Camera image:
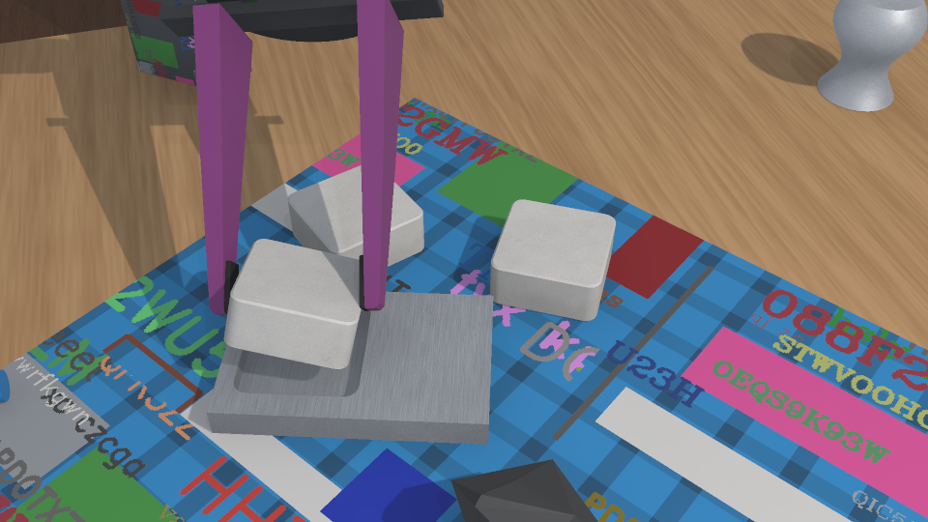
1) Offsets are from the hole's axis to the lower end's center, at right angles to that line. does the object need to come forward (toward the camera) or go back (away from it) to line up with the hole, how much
forward, 2.9 mm
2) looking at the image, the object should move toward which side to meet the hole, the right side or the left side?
the right side
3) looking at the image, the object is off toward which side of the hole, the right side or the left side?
the left side
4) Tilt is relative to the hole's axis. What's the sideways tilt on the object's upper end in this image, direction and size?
Right, 16.7°
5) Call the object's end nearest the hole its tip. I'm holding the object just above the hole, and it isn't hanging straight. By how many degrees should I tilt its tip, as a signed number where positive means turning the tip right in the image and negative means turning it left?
16.7°
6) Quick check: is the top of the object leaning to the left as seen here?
No.
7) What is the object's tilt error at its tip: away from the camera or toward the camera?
The tip is off by 10.4° toward the camera.
